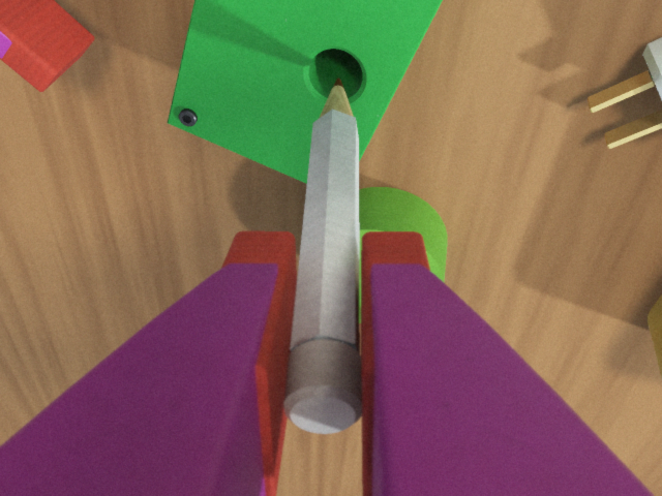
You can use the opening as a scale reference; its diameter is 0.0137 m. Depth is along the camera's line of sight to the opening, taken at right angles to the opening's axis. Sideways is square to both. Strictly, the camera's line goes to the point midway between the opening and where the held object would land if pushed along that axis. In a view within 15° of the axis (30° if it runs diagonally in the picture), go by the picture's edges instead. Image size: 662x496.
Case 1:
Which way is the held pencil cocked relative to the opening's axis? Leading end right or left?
left

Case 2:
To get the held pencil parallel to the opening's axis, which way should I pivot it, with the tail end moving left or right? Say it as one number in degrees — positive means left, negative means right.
+9

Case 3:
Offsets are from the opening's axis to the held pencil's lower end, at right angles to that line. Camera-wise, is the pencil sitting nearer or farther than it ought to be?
nearer

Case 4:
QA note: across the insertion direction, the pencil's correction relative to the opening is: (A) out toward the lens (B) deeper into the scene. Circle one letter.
B

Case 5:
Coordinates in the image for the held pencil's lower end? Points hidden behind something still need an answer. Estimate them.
[338, 80]

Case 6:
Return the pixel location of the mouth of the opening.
[334, 77]

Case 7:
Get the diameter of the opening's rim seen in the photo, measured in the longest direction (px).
56 px

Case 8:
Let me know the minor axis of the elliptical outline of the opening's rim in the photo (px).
50 px

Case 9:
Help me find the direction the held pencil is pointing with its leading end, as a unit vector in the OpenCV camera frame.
[0.02, -0.67, 0.75]

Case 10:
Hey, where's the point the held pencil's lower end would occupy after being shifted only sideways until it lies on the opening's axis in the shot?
[333, 80]
